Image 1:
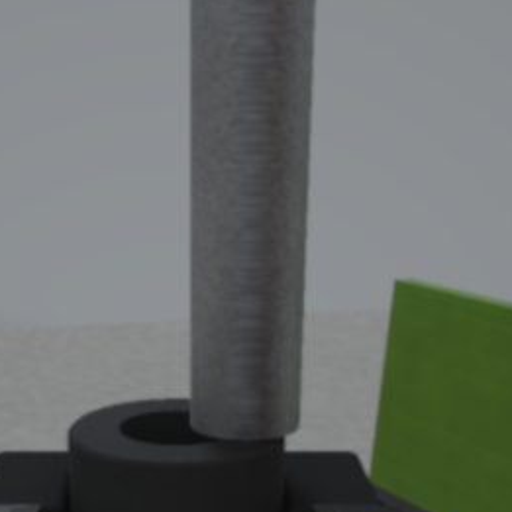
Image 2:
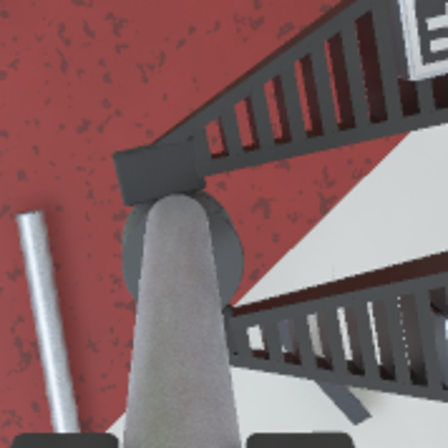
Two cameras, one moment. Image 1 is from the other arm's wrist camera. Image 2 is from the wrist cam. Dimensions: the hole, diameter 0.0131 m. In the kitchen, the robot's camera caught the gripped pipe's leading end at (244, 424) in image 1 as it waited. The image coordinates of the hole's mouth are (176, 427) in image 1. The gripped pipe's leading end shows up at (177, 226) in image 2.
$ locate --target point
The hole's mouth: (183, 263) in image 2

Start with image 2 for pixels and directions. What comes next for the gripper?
Swing the gripped pipe's rear end 2° right, pivoting on its tip. Shift the gripped pipe 1 mm right and 8 mm down in the image. Then push it straight in.
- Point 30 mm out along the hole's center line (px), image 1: (176, 143)
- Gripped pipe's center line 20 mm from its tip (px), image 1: (248, 240)
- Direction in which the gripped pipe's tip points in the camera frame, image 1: [0.01, 0.95, 0.31]
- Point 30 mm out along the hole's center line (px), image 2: (190, 300)
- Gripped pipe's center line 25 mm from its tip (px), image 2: (178, 253)
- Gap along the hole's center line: 0 mm
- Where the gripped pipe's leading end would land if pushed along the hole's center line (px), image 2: (177, 225)
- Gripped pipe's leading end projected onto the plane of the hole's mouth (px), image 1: (244, 428)
